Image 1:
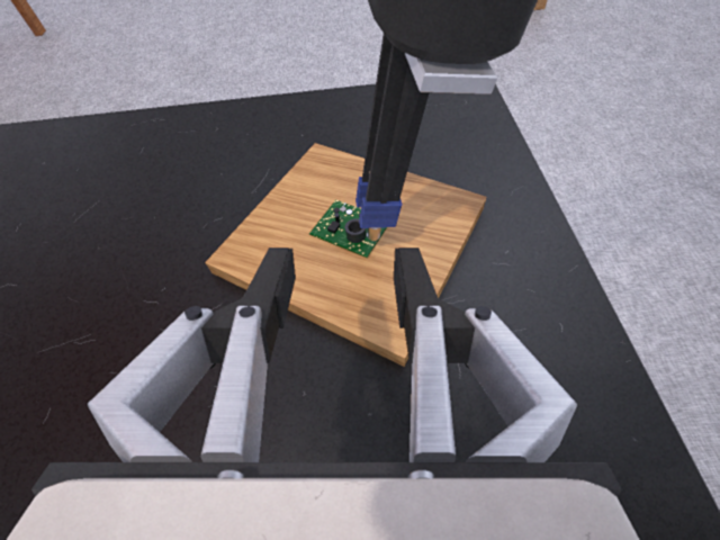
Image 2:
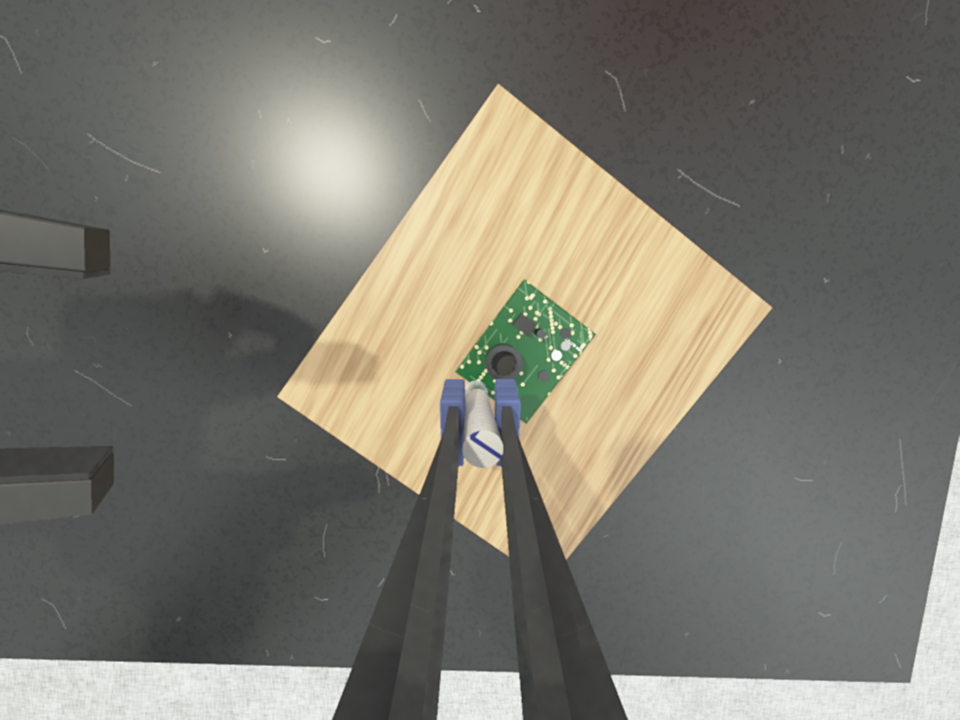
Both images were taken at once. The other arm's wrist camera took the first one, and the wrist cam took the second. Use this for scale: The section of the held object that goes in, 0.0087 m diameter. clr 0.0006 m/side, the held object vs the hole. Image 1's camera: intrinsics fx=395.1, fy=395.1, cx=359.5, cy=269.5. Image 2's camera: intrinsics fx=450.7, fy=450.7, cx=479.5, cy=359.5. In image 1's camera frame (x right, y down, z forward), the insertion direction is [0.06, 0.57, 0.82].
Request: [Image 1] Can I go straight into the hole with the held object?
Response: No. Swing the held object's rear end 5.9 deg left, pivoting on its leading end. Shift the held object 11 mm left and 10 mm to the far side. Then push it straight in.
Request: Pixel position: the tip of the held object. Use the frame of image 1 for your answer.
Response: (373, 235)
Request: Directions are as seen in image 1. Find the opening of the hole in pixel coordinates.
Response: (355, 226)
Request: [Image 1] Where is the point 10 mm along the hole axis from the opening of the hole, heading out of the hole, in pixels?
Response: (354, 216)
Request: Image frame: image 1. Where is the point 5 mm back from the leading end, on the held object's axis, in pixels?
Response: (373, 230)
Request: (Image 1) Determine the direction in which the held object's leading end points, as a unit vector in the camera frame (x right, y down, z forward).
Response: [-0.04, 0.60, 0.80]
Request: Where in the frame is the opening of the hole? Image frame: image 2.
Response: (503, 363)
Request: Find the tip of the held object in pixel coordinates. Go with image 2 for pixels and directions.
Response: (475, 391)
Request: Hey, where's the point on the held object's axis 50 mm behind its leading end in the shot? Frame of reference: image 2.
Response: (482, 445)
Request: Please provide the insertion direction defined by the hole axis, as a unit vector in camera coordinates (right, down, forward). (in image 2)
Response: [-0.02, -0.13, 0.99]
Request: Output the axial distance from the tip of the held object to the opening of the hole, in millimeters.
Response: 1 mm
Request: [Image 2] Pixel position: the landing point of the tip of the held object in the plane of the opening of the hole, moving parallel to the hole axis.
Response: (475, 390)
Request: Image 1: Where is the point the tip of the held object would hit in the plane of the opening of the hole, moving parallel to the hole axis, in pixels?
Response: (373, 236)
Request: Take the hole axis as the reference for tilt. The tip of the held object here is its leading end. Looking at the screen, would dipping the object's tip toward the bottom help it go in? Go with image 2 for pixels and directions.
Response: Yes
